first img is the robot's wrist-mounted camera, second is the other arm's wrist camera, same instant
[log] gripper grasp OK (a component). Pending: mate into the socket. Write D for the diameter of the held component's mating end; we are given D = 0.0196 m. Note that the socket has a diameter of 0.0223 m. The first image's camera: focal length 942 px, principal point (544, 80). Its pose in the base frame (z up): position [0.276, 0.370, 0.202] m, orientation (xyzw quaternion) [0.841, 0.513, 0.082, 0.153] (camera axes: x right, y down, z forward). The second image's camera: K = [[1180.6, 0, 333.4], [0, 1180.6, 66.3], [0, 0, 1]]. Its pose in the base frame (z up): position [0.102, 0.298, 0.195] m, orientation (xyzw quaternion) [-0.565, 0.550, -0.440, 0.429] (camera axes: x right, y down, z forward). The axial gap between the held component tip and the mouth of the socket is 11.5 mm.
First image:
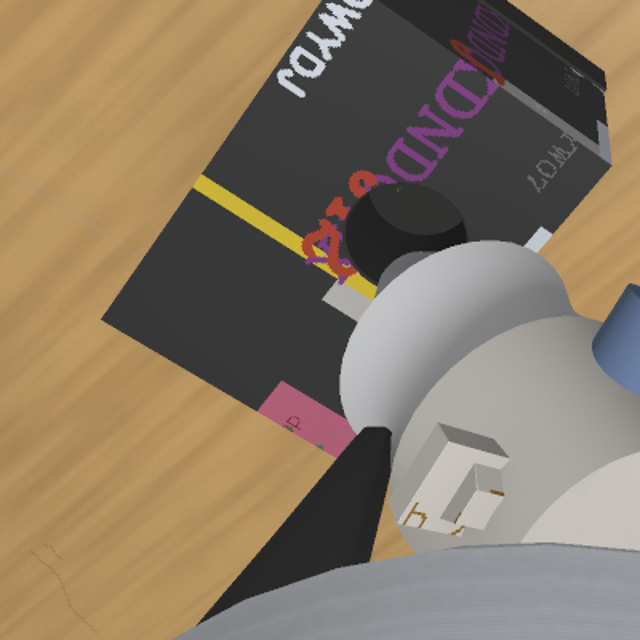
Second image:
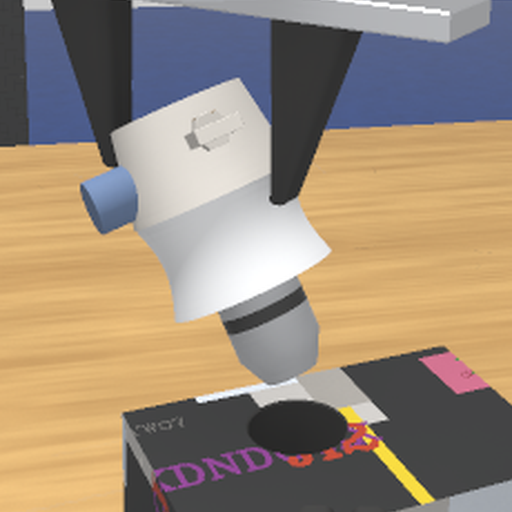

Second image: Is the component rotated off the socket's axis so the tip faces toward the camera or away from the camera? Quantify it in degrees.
16° toward
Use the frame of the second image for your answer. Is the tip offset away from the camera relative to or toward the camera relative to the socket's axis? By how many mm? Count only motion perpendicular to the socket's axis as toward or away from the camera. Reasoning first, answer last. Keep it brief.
The second image: tip at (292, 372), socket at (297, 426)
The first image: tip at (411, 284), socket at (405, 239)
Let g be the gap along the axis, d the offset away from the second image's camera, and s the offset to the right in the second image
s ≈ -1.4 mm
In the second image it looks 11.5 mm out along the axis: 0.86 g + 0.52 d = 11.5
In the first image it looks 3.3 mm across the axis (right is positive): 0.74 d - 0.68 s = 3.3
Solving: g = 11.5 mm, d = 3.2 mm
Answer: 3.2 mm away
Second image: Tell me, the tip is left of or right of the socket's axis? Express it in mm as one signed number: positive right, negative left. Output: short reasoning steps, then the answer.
Tip at (292, 372), socket at (297, 426)
Gap along the axis ≈ 11.5 mm
Pushed straight in, it lands at (291, 418)
Its miss has a component of 6.3 px left
Scale that way ≈ 4.42 px/mm
Offset = 6.3 / 4.42 = 1.4 mm
Answer: -1.4
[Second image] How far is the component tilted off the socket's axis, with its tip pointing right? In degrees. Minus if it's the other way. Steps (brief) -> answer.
Tip at (292, 372)
50 mm back along its center line: (203, 169)
If it were straight, that would be at (296, 161)
The difference has a component of 95.3 px left
At about 4.54 px/mm, that's 95.3 / 4.54 = 21.0 mm
Its back end leans asin(21.0 / 50) = 25° that way, so its tip points right
Answer: 25
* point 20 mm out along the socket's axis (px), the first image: (386, 301)
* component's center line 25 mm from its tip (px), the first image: (471, 366)
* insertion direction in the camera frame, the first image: [0.02, -0.34, 0.94]
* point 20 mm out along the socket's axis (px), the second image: (299, 345)
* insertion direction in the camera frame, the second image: [-0.02, 0.97, 0.25]
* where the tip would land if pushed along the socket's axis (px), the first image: (421, 250)
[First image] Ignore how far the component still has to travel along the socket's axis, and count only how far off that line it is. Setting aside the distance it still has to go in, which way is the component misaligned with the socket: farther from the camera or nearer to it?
Farther
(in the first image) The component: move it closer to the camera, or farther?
Closer
